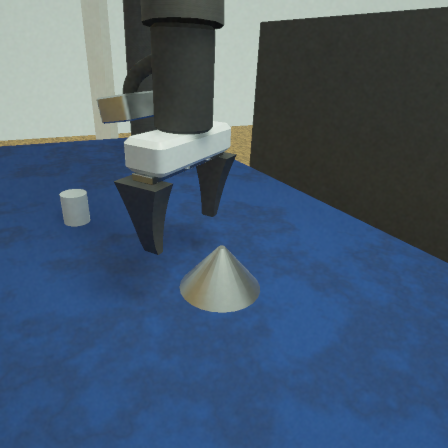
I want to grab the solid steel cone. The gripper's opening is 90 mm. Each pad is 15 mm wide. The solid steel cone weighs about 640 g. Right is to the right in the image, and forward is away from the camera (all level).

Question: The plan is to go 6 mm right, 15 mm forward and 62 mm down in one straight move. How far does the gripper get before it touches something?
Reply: About 50 mm
